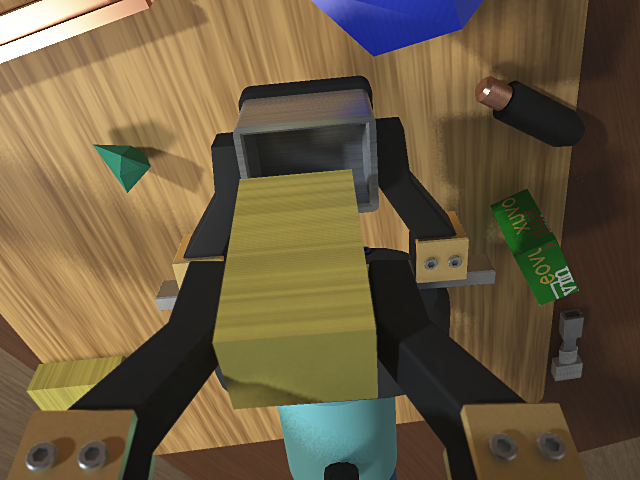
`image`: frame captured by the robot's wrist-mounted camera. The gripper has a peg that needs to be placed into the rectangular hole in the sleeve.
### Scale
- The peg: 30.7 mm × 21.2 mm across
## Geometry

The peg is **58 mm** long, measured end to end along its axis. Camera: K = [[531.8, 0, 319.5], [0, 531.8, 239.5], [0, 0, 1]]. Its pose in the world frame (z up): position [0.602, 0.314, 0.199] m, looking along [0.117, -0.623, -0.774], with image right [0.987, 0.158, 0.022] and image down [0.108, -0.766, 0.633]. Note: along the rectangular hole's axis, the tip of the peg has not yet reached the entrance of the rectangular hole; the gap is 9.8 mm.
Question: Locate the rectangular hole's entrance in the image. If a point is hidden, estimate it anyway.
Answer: (308, 171)

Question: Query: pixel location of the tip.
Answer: (299, 206)

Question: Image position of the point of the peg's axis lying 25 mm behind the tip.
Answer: (299, 263)

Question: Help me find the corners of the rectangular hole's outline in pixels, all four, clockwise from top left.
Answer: (242, 136), (366, 124), (370, 204), (256, 214)

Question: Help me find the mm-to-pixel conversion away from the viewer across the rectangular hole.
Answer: 3.1

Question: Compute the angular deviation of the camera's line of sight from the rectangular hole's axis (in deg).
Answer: 25

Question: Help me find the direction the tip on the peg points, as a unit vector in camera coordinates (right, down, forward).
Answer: [-0.03, -0.62, 0.79]

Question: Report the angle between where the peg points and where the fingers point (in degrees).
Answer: 6

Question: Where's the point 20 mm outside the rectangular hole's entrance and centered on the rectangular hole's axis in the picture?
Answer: (308, 204)

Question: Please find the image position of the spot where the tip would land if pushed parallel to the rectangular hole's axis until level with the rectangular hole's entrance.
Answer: (300, 190)

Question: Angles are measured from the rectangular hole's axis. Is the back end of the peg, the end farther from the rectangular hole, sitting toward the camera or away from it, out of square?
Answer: Away from it

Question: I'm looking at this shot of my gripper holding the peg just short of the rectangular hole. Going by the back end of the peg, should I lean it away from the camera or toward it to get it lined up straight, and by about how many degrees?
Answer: Toward the camera, 6°

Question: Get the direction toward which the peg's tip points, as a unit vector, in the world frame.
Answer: [-0.01, -0.02, -1.00]

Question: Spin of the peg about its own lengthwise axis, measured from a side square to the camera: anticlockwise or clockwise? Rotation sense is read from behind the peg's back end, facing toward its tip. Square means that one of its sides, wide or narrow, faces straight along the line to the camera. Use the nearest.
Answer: anticlockwise

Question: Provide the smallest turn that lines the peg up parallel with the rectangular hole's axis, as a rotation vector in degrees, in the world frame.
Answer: [-5, -2, 0]

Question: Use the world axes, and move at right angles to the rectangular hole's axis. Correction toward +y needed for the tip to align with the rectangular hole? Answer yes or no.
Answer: yes

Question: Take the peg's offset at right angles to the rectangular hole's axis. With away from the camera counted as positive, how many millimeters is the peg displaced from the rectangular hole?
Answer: 6.3 mm

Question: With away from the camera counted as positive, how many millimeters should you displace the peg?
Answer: -6.3 mm

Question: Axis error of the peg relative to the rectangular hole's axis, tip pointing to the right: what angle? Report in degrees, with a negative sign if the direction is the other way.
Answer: -1

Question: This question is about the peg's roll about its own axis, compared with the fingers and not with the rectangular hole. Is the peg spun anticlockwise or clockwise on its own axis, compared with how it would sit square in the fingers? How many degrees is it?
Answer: 6° anticlockwise
